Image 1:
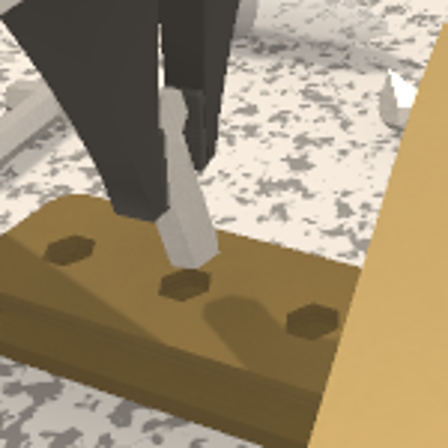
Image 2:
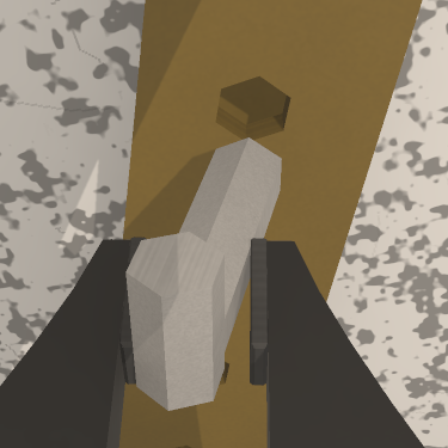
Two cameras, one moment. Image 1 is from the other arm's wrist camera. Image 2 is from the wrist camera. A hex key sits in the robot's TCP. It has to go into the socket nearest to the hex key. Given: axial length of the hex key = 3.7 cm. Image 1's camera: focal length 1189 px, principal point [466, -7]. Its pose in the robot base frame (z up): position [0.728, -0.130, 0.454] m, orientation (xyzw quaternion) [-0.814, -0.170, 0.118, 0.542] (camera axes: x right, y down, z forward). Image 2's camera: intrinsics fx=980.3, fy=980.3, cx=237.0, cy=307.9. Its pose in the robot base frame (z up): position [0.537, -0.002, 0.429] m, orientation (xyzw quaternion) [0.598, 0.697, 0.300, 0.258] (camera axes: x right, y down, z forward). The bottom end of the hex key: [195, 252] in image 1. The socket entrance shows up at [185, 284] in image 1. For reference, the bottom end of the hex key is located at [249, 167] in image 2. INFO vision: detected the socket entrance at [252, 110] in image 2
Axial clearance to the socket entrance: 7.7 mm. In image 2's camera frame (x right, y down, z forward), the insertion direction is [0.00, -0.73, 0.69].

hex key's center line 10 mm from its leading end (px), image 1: [180, 211]
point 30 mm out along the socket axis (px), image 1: [167, 137]
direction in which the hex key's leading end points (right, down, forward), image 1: [0.12, 0.81, 0.57]
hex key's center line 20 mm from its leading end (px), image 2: [209, 270]
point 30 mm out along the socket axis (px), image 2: [255, 275]
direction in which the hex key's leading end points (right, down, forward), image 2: [0.23, -0.67, 0.70]
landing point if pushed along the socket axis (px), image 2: [248, 129]
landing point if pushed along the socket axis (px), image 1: [199, 288]

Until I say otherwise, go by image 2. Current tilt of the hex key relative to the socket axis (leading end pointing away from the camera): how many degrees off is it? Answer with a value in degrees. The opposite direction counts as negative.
+3.3

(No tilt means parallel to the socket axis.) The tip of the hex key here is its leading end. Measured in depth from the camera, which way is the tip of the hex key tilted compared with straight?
Away from the camera

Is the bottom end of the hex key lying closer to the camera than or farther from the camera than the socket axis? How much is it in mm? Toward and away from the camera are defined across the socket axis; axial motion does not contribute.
3 mm farther

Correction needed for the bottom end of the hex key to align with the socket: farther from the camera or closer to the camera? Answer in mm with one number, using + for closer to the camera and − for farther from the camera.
+3

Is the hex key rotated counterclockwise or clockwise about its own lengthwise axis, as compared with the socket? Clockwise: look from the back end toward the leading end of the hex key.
counterclockwise

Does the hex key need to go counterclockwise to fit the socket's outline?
No

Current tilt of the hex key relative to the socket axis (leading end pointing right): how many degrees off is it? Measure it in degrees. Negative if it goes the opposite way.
+13.3

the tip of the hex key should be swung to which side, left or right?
left

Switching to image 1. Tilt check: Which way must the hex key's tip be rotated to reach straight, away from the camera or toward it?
The tip must be rotated 10.1° toward the camera.

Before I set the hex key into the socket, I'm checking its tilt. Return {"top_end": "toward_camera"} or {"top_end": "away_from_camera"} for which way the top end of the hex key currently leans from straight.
{"top_end": "toward_camera"}
